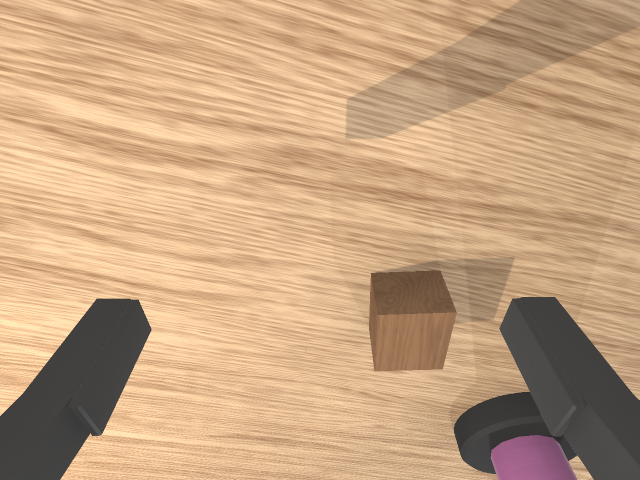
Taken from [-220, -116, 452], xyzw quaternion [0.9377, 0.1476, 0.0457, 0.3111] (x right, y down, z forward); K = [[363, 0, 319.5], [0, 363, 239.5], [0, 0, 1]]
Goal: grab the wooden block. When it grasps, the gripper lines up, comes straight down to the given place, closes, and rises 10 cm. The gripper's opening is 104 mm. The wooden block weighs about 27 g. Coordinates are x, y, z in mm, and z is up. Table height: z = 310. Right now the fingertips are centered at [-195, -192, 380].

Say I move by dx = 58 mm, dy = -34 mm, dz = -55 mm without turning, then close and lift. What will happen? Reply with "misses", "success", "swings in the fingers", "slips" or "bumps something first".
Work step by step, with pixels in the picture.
Open fingertips: [308, 298] and [519, 298]
Their height above the table: 15 mm
Way in: clear.
The fingers overlap it by 14 mm from their tips.
Width at the pads: 35 mm
Once gripped, the pads press on it head-on.
Weight: about 27 g
Center of mass: [407, 321], 19 mm horizontally from the middle of where it's gripped
The pads can hold that.
Answer: success

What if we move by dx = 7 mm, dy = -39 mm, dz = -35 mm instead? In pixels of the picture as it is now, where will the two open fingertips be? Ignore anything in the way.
[191, 314] and [432, 314]
